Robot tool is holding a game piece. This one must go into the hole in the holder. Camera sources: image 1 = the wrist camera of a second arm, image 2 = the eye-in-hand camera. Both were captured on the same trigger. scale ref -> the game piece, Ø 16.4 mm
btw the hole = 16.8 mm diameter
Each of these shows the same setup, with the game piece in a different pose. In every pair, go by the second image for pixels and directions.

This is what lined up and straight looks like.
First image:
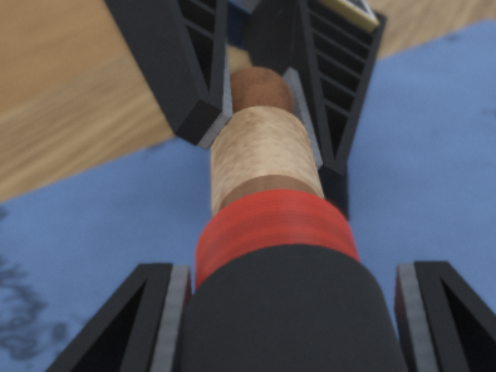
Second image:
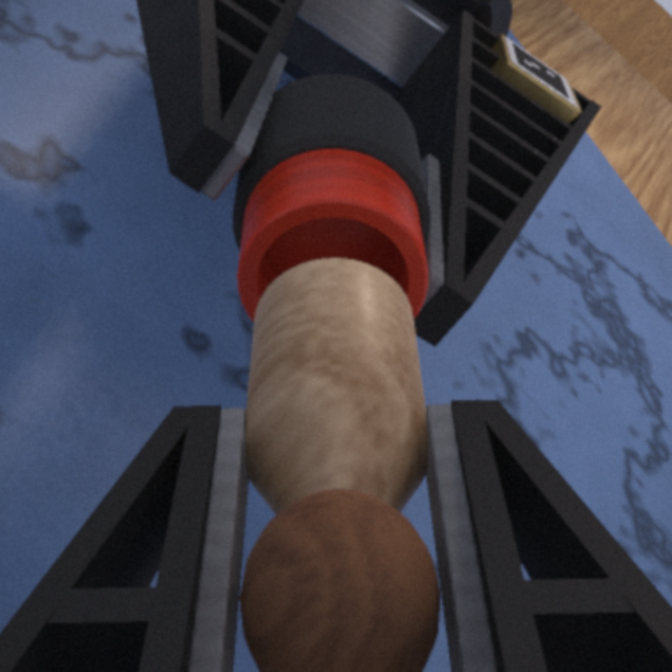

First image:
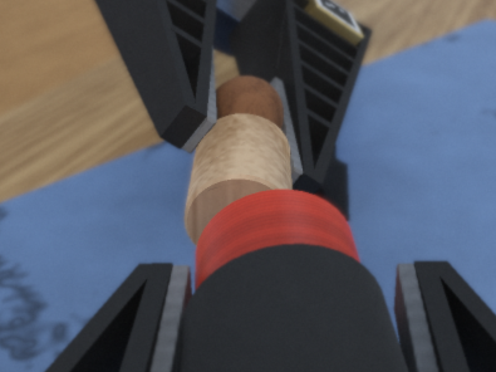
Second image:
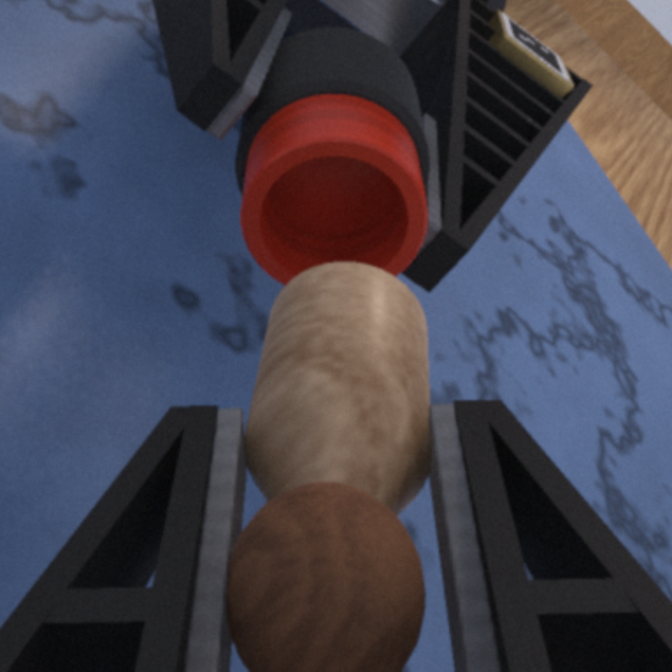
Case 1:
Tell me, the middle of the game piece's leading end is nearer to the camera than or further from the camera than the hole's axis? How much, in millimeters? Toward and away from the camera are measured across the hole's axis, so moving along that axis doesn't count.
6 mm further
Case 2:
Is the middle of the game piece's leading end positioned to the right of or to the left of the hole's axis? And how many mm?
1 mm right
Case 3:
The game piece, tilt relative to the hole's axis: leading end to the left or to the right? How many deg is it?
5° right

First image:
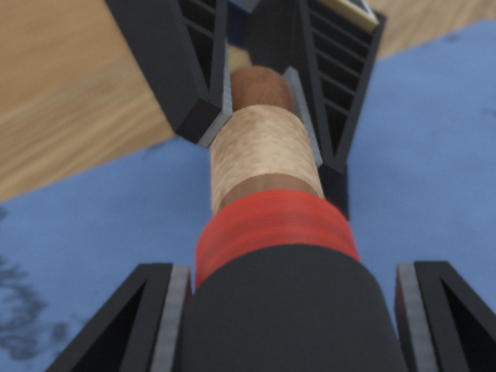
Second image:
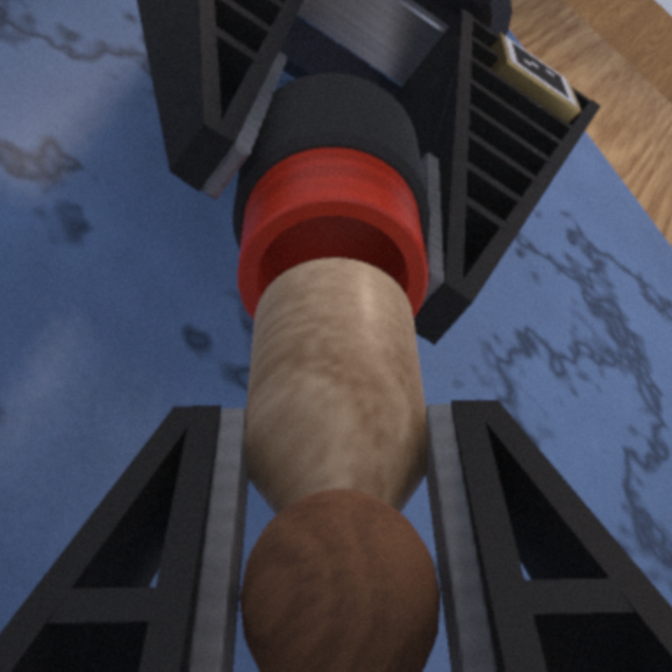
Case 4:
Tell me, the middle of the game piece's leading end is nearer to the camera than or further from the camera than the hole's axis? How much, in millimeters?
0 mm
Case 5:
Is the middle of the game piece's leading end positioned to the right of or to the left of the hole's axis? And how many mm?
0 mm
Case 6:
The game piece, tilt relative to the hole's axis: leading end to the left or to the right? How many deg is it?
0°
